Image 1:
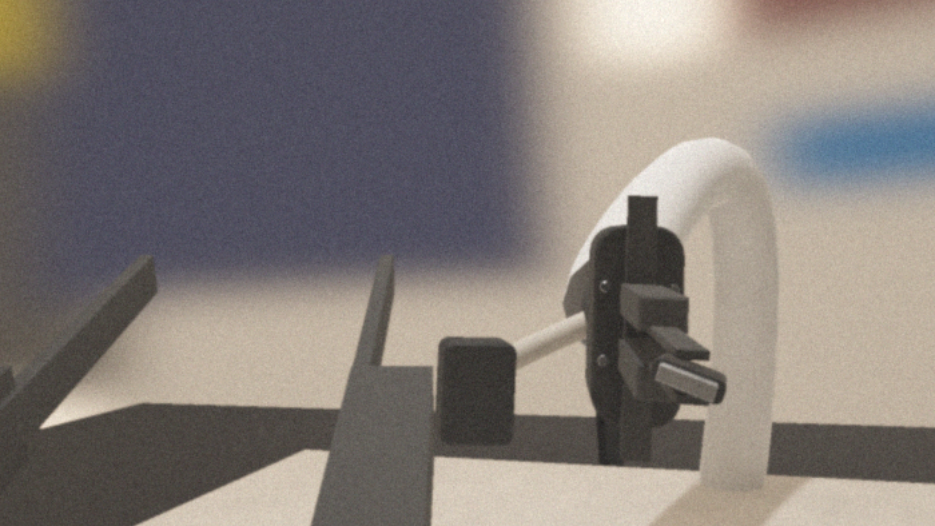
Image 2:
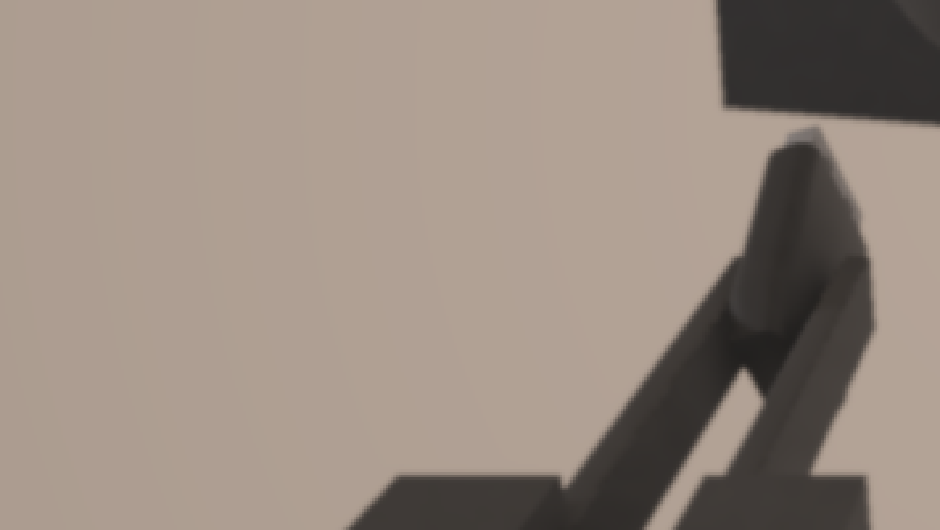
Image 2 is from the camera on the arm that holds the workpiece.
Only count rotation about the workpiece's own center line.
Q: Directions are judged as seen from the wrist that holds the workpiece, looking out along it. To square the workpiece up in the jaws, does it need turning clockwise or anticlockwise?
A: clockwise
